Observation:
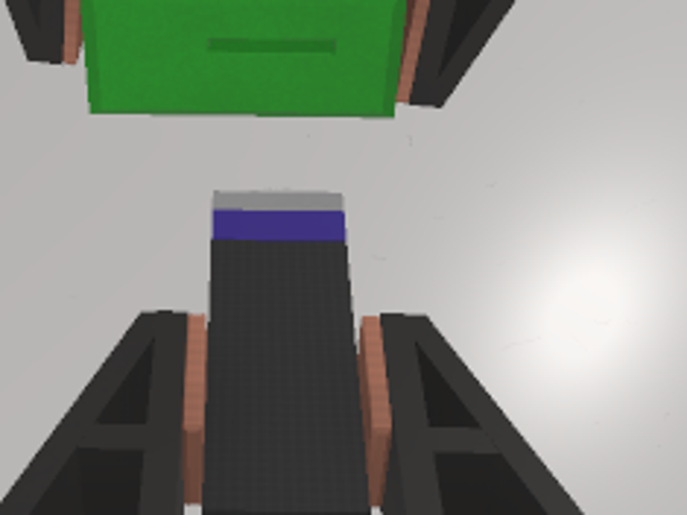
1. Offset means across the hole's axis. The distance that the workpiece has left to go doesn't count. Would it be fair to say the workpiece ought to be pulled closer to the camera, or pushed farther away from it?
pulled

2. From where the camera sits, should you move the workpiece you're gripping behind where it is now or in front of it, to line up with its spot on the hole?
In front
